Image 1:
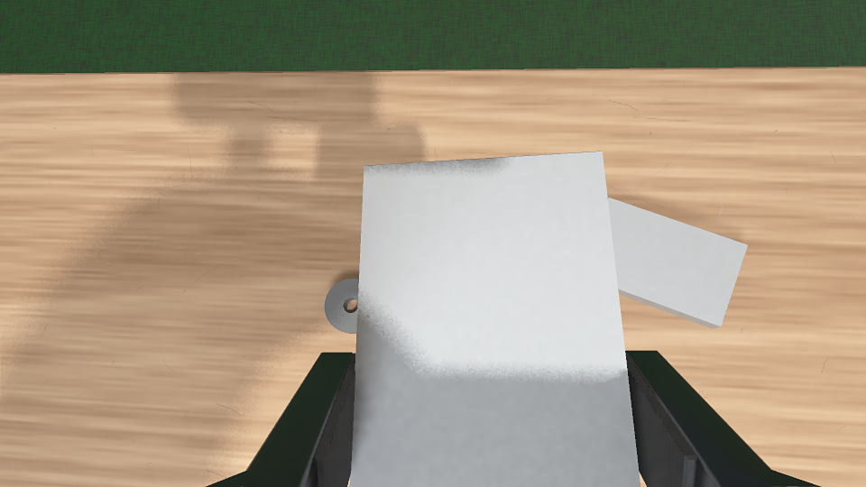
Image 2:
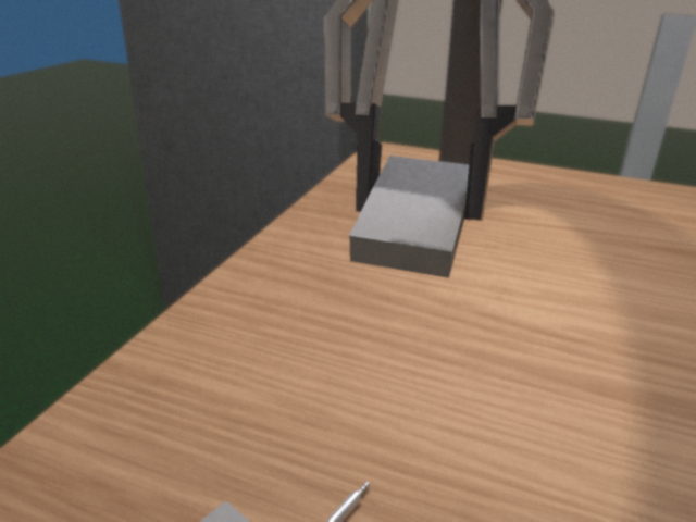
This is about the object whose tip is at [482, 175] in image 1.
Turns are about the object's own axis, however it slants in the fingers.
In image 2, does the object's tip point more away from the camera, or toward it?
toward
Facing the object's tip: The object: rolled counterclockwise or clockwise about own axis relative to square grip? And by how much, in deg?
5.3° clockwise
